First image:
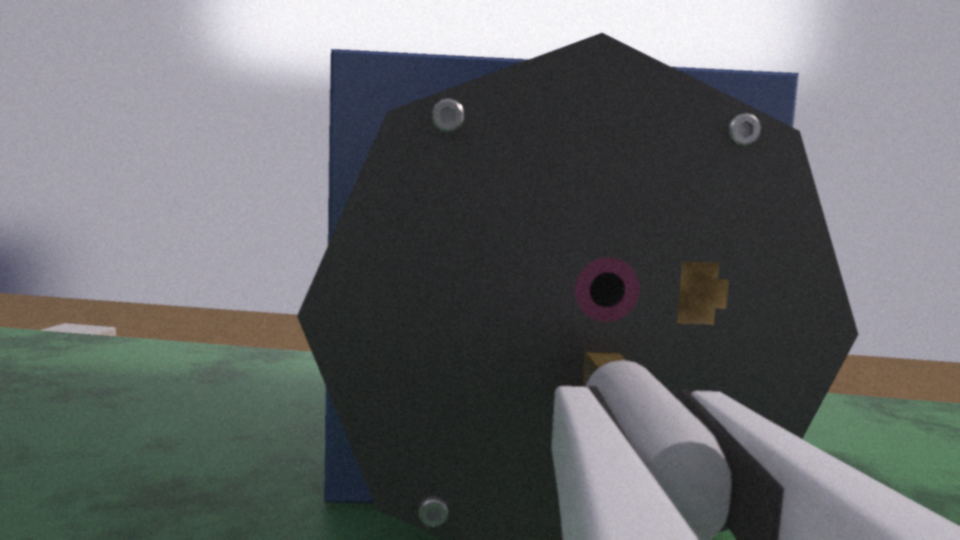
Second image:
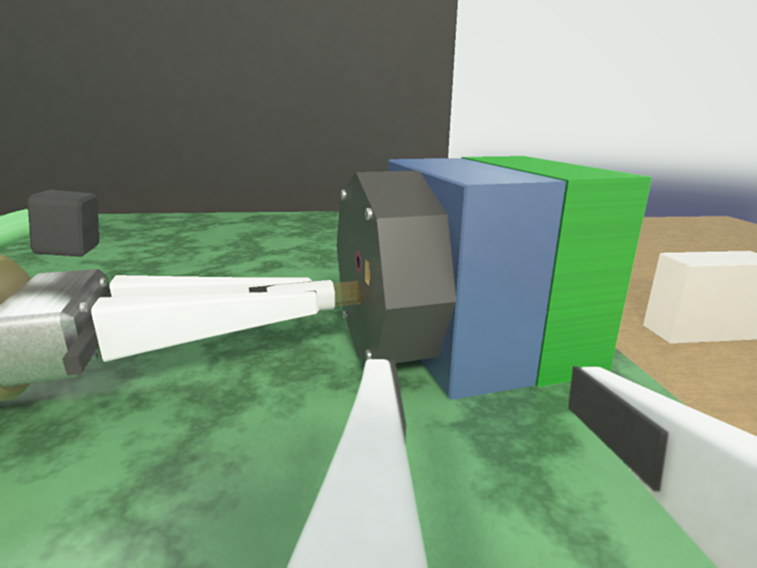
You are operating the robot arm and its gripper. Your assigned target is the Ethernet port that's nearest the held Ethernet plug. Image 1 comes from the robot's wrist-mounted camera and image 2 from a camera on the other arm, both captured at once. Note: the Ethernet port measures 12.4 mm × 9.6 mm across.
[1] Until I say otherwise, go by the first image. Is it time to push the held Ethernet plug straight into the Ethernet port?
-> Yes. It's lined up and straight, so guide it straight in.
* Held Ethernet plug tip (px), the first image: [601, 381]
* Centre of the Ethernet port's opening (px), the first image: [600, 382]
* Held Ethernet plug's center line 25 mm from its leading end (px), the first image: [633, 425]
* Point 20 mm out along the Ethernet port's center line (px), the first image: [626, 417]
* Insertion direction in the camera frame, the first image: [-0.04, -0.14, 0.99]
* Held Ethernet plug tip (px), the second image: [358, 292]
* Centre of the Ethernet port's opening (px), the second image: [358, 292]
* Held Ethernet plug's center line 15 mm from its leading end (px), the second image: [332, 294]
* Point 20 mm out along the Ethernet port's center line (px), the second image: [324, 296]
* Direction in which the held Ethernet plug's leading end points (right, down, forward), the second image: [0.96, -0.08, 0.27]
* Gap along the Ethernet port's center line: 0.2 mm
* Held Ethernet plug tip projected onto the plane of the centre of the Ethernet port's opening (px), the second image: [358, 292]
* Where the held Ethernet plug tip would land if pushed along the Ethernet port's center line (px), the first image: [600, 381]
